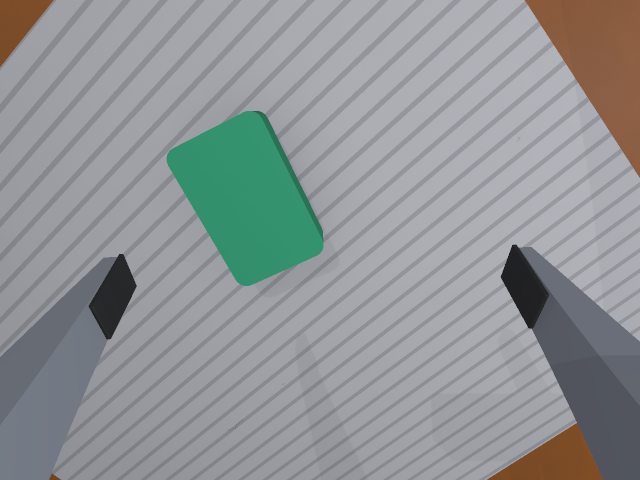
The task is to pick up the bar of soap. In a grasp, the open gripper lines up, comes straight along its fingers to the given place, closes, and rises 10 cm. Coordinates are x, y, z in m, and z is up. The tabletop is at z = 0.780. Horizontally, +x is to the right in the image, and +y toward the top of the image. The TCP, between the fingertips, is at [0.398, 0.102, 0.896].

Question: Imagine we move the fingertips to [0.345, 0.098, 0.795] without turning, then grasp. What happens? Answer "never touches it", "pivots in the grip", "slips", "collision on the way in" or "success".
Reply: success
